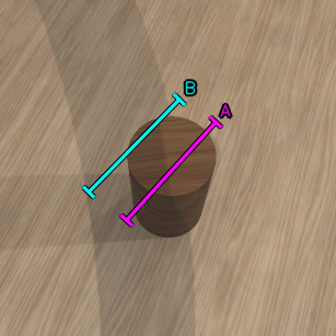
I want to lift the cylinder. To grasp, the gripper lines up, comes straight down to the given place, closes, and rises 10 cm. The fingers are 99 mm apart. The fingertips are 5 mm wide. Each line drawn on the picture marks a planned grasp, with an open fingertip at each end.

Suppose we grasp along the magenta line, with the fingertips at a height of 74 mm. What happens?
It's held firmly, and lifts cleanly.
